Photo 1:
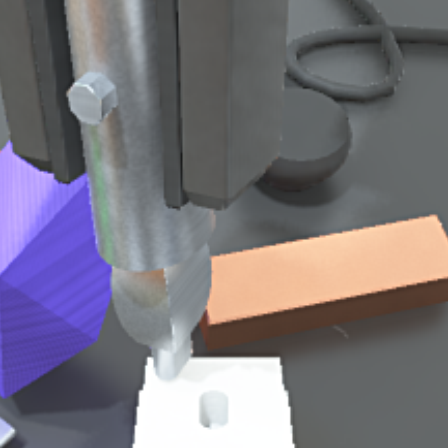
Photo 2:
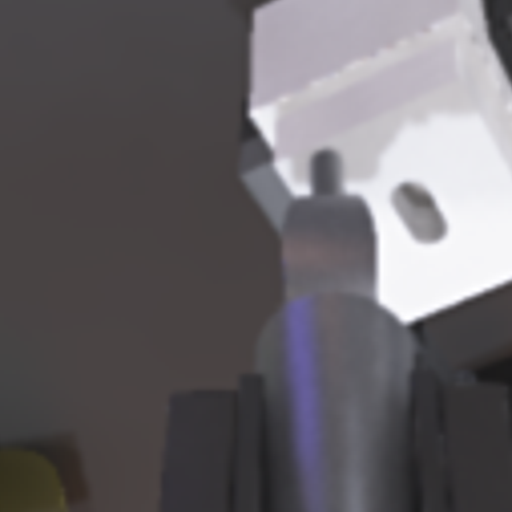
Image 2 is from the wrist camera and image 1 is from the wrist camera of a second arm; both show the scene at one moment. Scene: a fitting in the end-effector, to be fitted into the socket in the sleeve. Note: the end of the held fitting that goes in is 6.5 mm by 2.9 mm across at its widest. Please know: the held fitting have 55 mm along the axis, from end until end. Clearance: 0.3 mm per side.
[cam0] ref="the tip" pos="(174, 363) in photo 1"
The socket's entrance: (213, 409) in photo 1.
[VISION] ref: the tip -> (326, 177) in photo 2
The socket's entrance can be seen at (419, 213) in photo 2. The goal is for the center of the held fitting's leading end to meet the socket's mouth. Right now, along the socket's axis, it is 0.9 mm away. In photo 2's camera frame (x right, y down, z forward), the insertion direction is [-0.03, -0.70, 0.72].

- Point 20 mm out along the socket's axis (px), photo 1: (213, 251)
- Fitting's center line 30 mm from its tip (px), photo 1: (141, 124)
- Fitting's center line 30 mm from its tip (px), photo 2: (339, 479)
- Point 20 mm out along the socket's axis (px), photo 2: (436, 375)
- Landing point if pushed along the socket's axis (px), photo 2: (326, 170)
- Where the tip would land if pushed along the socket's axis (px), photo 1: (174, 370)
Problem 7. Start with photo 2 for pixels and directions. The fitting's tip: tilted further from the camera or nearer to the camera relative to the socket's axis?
Nearer
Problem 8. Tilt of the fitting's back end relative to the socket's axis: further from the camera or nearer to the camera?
Further
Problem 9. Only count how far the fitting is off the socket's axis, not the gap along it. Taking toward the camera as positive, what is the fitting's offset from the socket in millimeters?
5 mm
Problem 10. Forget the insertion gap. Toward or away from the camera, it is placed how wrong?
Too much toward the camera
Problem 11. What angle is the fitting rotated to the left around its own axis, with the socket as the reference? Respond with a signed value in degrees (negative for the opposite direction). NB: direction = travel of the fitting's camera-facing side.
-27
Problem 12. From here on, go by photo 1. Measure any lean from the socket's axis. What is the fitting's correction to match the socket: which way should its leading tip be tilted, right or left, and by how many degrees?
Left, 4 degrees
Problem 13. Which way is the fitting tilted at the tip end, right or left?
Right
